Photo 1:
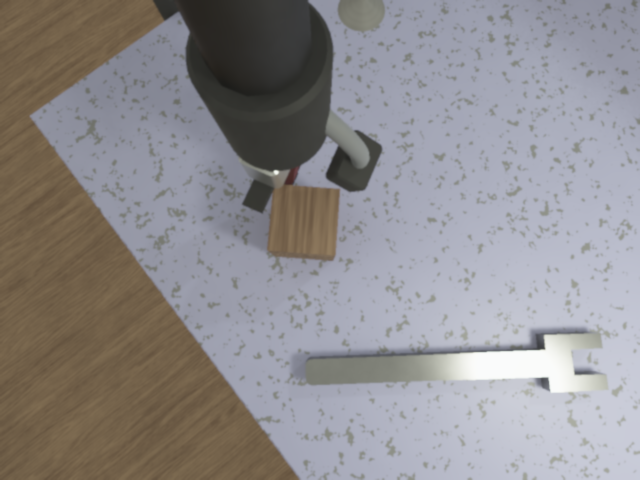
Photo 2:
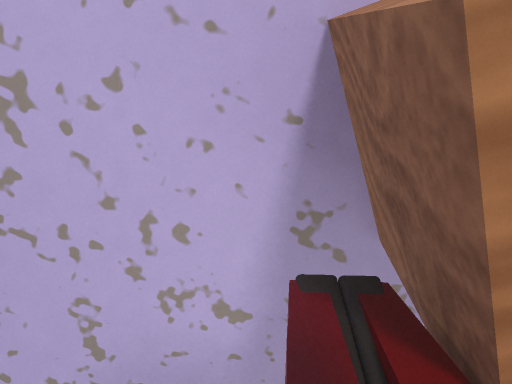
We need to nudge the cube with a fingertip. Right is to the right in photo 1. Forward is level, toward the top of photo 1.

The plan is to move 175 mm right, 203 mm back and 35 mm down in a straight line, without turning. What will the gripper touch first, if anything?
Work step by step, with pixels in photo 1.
Path of the gripper's tip: [291, 179] to [461, 379]
Height above the table: 31 mm to -4 mm
After 3 mm, a finger hits the cube at [294, 185].
Answer: The cube
